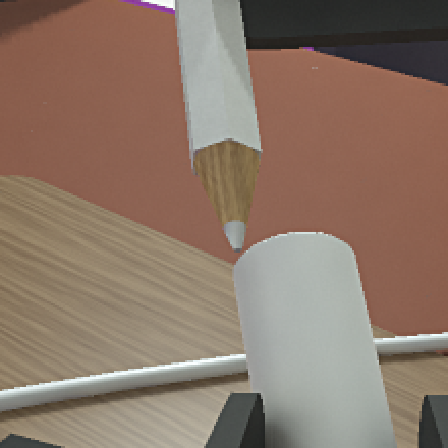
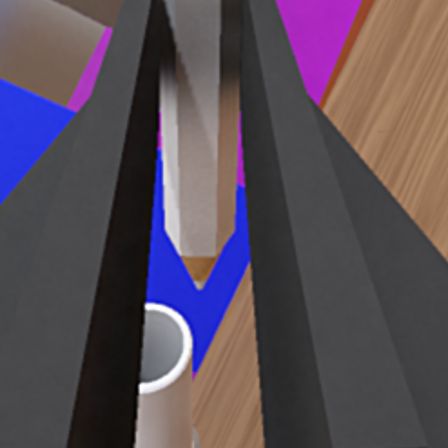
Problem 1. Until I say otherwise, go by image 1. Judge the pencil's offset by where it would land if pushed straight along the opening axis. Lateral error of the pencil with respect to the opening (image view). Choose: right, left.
Left
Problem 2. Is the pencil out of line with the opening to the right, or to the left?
left
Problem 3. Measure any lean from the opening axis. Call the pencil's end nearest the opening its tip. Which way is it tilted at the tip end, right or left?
left
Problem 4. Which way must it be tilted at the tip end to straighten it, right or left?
right
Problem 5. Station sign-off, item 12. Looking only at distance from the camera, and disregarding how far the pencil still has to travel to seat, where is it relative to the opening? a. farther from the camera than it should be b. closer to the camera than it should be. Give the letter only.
a
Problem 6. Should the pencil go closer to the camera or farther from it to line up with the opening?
Closer
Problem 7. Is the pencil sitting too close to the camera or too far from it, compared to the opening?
Too far
